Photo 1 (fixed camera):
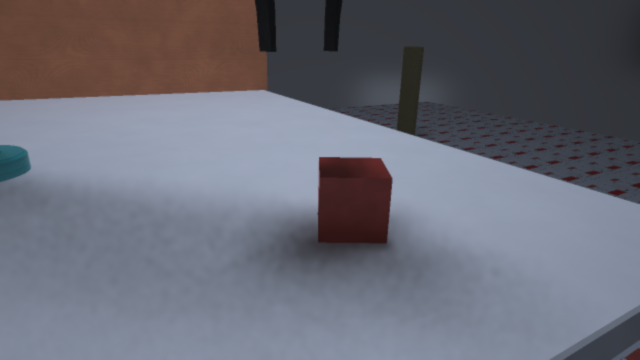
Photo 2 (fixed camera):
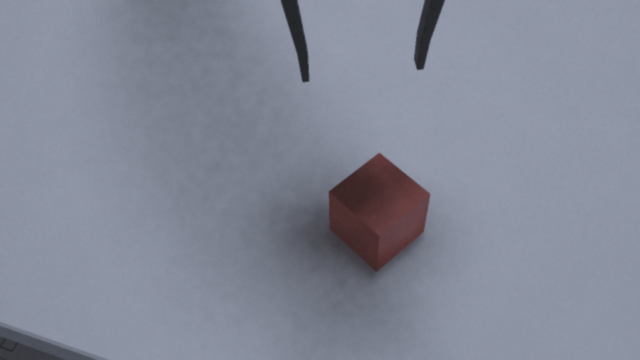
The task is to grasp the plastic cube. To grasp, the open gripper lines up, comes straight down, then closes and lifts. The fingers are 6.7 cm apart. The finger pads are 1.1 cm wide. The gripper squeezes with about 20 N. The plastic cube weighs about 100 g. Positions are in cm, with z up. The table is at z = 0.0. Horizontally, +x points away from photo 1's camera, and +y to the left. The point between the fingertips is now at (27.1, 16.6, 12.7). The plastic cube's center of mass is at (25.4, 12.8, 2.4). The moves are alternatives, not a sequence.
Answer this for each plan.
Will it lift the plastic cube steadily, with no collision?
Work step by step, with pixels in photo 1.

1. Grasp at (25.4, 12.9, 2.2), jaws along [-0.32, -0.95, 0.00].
Open fingertips: (308, 194) and (394, 207)
Their height above the table: 2.2 cm
Way in: clear.
The fingers overlap it by 2.7 cm from their tips.
Width at the pads: 5.4 cm
Once gripped, the pads press on it about 20° from head-on.
Weight: about 100 g
Center of mass: (351, 198), 0.1 cm horizontally from the middle of where it's gripped
The pads can hold that.
Answer: Yes.

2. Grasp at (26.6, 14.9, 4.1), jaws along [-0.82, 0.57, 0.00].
Open fingertips: (296, 183) and (346, 161)
Their height above the table: 4.1 cm
Way in: clear.
The fingers overlap it by 0.8 cm from their tips.
They meet a corner or a slope.
That's too steep for friction to hold.
Answer: No.

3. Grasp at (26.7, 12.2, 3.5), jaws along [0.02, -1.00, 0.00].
Open fingertips: (315, 178) and (402, 179)
Their height above the table: 3.5 cm
Way in: clear.
The fingers overlap it by 1.4 cm from their tips.
Width at the pads: 4.9 cm
Once gripped, the pads press on it head-on.
Weight: about 100 g
Center of mass: (351, 198), 1.3 cm horizontally from the middle of where it's gripped
The pads can hold that.
Answer: Yes.

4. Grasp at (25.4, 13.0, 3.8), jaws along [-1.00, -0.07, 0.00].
Open fingertips: (343, 166) and (356, 198)
Their height above the table: 3.8 cm
Way in: clear.
The fingers overlap it by 1.1 cm from their tips.
Width at the pads: 4.9 cm
Once gripped, the pads press on it head-on.
Weight: about 100 g
Center of mass: (351, 198), 0.2 cm horizontally from the middle of where it's gripped
The pads can hold that.
Answer: Yes.

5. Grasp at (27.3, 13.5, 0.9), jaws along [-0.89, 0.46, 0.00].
Open fingertips: (321, 222) and (356, 193)
Their height above the table: 0.9 cm
Way in: a finger hits the plastic cube at (326, 174).
Answer: No.

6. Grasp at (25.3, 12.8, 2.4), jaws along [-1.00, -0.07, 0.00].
Open fingertips: (345, 183) and (359, 218)
Their height above the table: 2.4 cm
Way in: clear.
The fingers overlap it by 2.5 cm from their tips.
Width at the pads: 4.8 cm
Once gripped, the pads press on it head-on.
Weight: about 100 g
Center of mass: (351, 198), 0.1 cm horizontally from the middle of where it's gripped
The pads can hold that.
Answer: Yes.
